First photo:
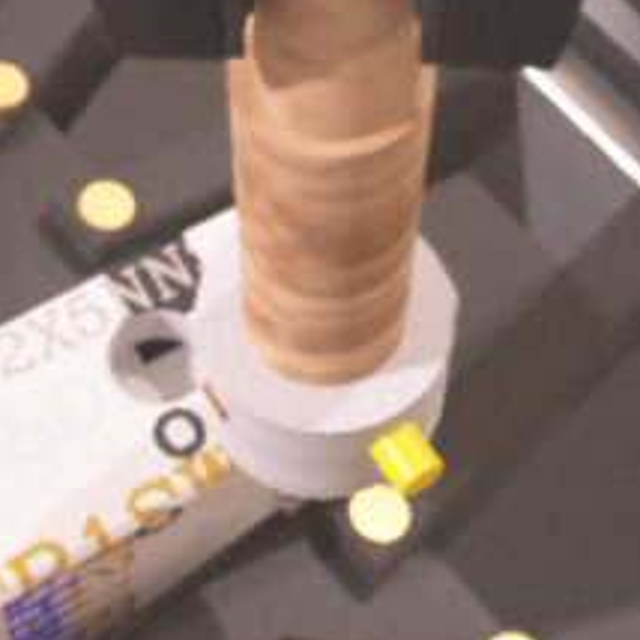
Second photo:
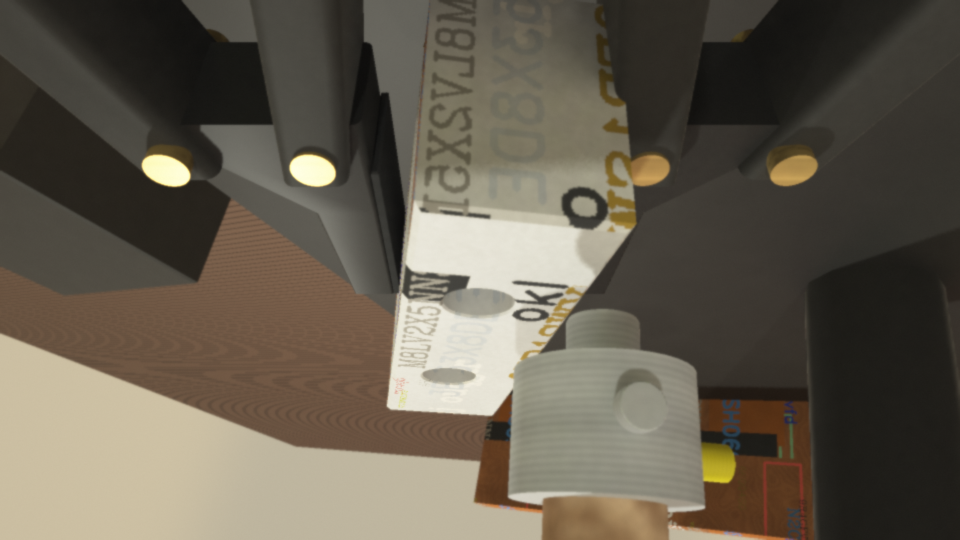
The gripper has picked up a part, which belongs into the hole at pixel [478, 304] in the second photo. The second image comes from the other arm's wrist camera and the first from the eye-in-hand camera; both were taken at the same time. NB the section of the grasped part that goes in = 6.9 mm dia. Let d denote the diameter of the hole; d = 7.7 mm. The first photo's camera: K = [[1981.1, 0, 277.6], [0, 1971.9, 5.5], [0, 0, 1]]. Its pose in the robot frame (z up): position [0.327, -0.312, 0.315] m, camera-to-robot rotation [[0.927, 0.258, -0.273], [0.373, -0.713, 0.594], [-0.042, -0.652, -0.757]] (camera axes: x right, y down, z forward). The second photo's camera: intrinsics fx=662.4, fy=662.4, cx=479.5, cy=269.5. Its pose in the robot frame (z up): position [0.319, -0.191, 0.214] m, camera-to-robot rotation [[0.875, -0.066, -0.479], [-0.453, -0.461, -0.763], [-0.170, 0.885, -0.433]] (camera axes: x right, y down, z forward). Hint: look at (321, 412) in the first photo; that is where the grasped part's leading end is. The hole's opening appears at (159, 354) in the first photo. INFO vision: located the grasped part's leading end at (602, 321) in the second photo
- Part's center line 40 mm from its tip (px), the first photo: (330, 123)
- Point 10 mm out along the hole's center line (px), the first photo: (160, 295)
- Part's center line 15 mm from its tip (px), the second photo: (603, 483)
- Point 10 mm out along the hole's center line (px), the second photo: (476, 396)
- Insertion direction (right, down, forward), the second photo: [0.02, -0.90, 0.44]
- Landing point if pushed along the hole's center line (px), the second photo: (600, 286)
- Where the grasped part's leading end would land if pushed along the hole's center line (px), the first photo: (318, 432)

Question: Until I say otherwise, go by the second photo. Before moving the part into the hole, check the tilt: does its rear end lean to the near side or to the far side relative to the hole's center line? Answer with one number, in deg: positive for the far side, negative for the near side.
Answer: 2

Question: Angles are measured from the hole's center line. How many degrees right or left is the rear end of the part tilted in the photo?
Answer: 2° left.

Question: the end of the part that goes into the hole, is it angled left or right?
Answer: right

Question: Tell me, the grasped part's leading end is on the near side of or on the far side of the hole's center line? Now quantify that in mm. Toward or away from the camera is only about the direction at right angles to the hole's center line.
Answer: Near side, 4 mm

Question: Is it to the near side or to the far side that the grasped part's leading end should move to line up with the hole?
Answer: Far side

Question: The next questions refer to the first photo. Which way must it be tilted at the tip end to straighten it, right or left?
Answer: left

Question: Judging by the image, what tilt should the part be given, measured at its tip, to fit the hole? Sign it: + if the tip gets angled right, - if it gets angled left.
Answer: -3°
